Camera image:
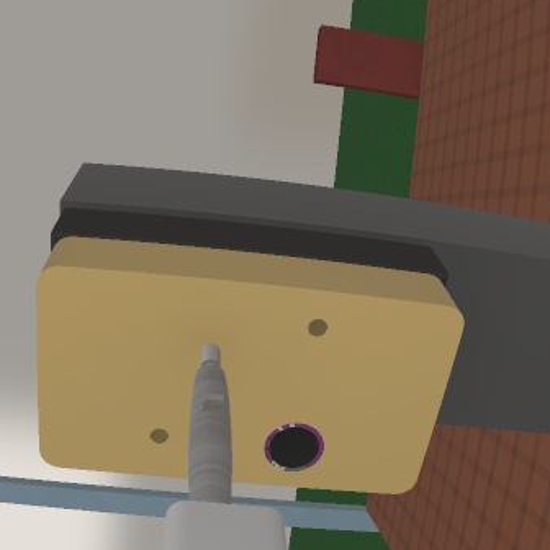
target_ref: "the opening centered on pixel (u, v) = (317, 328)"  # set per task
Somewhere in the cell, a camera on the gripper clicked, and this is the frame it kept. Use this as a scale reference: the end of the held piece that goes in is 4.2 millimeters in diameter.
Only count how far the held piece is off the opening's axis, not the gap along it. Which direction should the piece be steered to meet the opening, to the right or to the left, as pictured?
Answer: It should be steered to the right.

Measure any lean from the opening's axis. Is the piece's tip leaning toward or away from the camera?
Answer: It's leaning toward the camera.

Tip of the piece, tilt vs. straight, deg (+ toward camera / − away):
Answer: 5°

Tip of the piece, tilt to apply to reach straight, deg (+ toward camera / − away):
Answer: -5°

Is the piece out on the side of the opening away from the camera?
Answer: Yes

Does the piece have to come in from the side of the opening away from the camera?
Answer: Yes
